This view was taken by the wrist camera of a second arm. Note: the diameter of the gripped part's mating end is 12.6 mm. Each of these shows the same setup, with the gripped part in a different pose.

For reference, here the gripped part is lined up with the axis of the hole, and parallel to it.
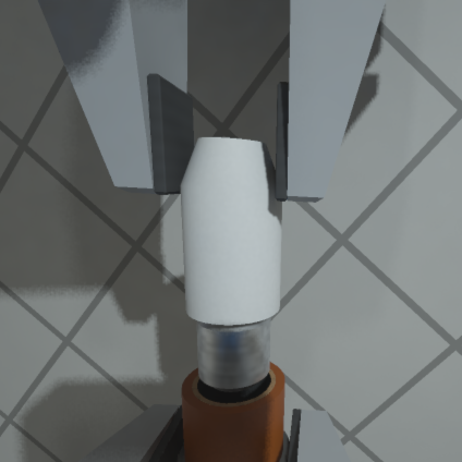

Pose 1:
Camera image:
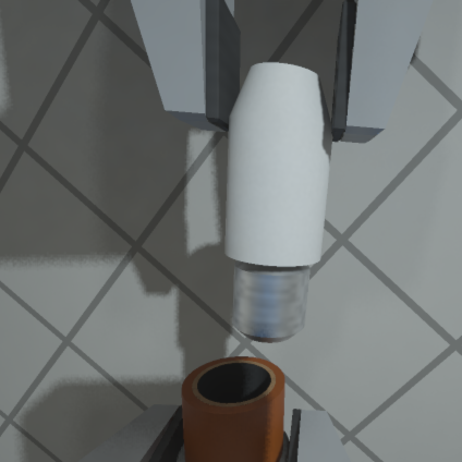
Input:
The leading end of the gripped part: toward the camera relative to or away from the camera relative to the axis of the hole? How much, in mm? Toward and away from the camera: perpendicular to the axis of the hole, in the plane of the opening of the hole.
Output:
toward, 1.7 mm
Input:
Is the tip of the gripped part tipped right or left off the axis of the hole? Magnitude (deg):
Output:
left, 2.6 deg
